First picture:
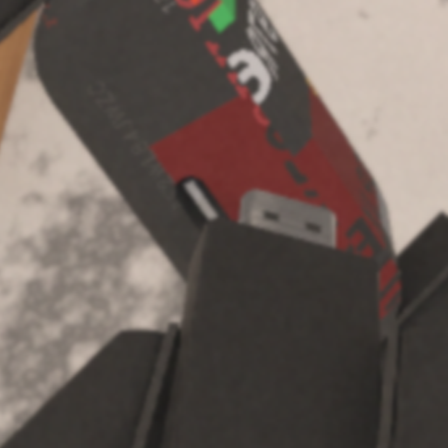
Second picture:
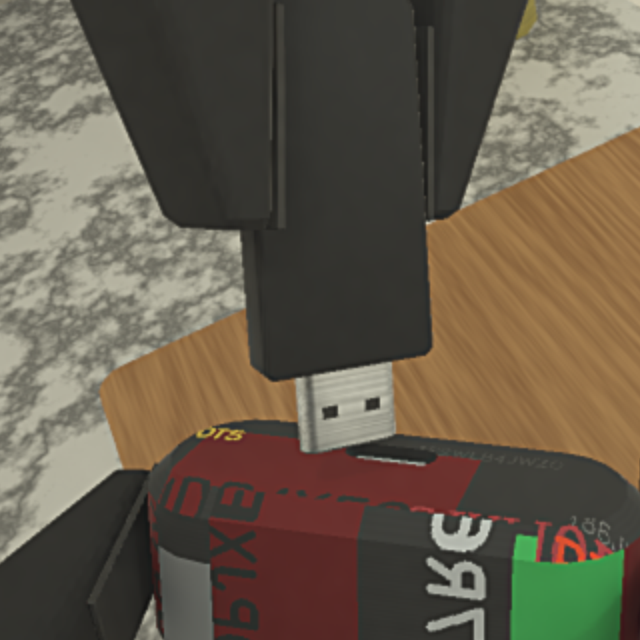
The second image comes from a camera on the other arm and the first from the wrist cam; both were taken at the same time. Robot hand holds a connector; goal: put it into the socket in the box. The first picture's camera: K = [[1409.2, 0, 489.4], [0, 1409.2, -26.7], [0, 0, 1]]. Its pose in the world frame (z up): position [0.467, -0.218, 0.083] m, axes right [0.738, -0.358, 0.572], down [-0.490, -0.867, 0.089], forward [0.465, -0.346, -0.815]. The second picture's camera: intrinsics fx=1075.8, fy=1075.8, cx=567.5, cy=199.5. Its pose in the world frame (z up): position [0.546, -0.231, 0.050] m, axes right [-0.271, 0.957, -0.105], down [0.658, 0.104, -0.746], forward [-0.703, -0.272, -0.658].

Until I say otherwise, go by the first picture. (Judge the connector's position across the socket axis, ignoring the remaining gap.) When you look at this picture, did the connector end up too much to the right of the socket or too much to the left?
right
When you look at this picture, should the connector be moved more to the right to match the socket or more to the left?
left
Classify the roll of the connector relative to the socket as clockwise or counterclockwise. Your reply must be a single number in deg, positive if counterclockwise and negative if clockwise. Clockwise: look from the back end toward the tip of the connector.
+40
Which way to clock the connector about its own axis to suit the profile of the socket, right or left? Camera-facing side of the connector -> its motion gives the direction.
right
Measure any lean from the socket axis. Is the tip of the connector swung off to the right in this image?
Yes.
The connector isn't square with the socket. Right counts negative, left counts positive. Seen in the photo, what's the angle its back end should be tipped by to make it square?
-3°
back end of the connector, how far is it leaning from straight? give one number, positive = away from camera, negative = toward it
+9°
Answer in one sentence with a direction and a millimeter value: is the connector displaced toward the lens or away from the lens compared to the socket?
It is displaced 3 mm toward the lens.
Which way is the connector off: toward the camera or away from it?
Toward the camera, 3 mm.
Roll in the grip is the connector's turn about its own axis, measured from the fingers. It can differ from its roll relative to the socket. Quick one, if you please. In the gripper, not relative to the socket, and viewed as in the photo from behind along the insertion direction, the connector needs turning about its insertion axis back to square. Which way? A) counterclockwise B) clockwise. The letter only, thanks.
A
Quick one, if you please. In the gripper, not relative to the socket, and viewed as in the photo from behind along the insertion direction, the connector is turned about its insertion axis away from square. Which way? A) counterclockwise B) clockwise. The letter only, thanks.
B
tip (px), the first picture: [288, 209]
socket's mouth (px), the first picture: [208, 215]
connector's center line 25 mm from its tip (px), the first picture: [275, 425]
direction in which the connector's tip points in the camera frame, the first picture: [-0.09, -0.45, 0.89]
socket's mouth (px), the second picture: [391, 453]
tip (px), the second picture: [349, 442]
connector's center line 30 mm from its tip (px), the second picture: [325, 87]
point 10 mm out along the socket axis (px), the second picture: [390, 352]
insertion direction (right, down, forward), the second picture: [-0.04, 0.97, 0.24]
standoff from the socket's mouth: 5 mm
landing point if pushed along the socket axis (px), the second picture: [349, 491]
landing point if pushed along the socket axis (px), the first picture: [288, 185]
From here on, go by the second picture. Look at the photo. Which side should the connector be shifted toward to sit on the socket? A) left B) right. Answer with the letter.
B
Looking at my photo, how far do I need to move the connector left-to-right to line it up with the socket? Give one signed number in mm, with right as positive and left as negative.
+4 mm
